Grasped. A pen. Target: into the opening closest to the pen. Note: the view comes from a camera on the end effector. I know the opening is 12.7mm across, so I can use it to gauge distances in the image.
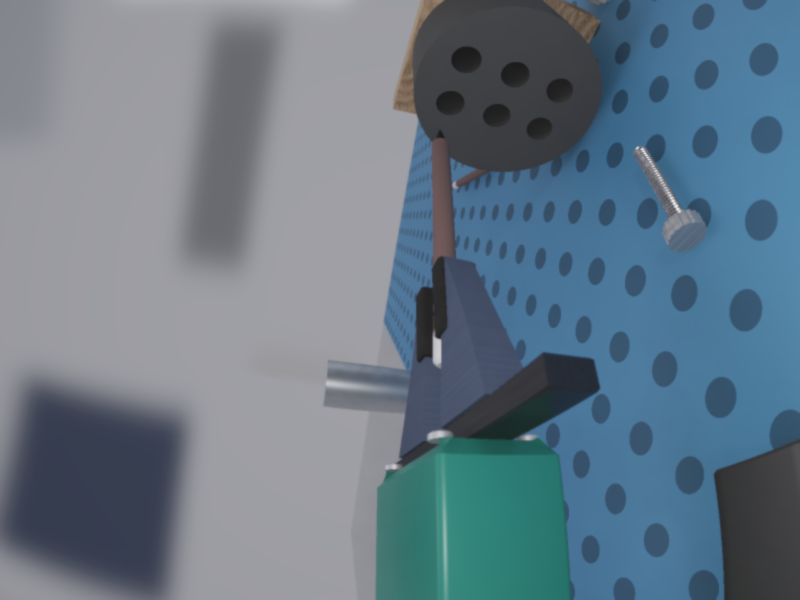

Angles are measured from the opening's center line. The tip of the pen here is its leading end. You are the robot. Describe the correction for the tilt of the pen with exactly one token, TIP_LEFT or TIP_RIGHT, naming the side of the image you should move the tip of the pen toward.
TIP_LEFT

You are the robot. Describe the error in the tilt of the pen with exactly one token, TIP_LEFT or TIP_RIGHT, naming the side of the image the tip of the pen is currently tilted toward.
TIP_RIGHT

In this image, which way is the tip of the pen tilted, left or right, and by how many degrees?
Right, 2 degrees

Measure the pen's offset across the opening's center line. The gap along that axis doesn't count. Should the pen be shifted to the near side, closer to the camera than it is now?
Yes

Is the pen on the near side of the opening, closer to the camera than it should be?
No

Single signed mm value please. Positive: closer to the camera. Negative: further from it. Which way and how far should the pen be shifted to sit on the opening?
4

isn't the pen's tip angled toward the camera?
yes

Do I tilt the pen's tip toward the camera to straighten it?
No.

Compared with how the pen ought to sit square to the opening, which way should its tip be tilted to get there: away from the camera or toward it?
Away from the camera

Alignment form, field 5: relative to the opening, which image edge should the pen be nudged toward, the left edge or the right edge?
Right edge

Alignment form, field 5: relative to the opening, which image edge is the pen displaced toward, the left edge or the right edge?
Left edge
